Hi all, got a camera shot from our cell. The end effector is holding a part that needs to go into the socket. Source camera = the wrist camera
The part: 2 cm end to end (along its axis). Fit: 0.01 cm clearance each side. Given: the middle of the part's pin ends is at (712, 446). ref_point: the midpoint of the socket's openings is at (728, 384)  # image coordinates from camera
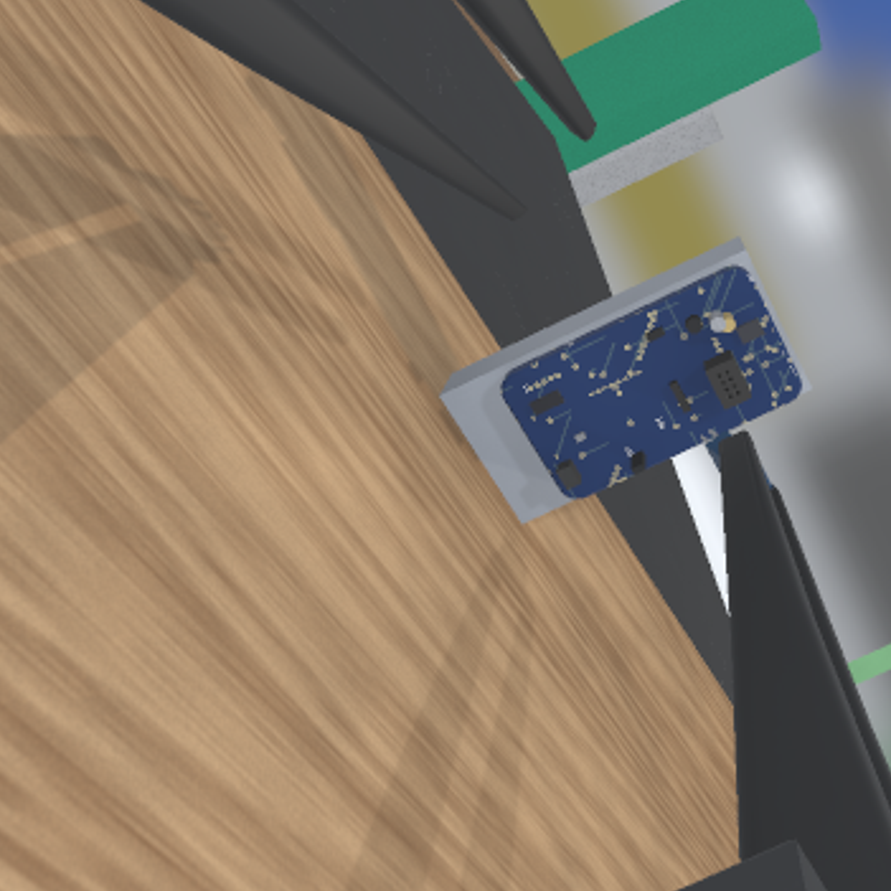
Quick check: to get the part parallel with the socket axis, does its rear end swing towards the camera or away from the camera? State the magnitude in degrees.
Can't tell exactly from this view: probably between 13° towards and 34° away. I'd look again from closer, or from another side.
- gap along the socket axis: 44 mm
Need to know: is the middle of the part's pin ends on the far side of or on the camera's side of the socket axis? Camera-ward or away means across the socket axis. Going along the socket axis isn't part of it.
camera's side
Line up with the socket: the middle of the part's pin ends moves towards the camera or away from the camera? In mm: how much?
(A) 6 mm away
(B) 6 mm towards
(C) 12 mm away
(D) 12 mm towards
A
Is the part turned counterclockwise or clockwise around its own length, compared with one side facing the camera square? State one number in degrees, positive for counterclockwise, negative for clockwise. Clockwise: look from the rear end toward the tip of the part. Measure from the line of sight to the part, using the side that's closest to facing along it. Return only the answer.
-21
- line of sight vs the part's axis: 34°
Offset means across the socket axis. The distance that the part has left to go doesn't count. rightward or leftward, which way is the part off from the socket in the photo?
leftward
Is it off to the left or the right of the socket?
left
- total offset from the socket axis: 9 mm
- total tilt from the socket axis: 23°
